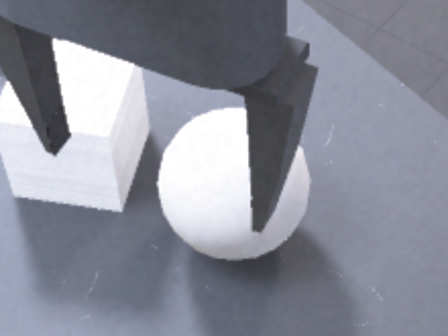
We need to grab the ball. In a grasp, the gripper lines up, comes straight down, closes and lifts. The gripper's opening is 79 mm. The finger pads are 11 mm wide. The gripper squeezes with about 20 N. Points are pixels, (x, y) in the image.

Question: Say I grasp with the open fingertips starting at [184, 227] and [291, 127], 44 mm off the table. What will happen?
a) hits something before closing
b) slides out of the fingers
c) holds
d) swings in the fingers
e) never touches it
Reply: c
